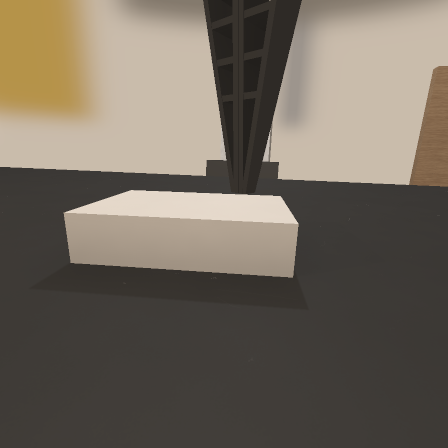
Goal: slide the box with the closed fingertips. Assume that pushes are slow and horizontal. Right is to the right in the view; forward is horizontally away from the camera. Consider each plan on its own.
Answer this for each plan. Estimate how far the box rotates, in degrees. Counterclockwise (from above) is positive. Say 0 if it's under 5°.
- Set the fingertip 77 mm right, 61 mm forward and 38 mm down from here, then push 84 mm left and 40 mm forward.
0
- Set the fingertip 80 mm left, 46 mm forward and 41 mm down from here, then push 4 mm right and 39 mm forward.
-14
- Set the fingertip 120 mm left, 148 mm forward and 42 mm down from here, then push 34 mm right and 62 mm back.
19
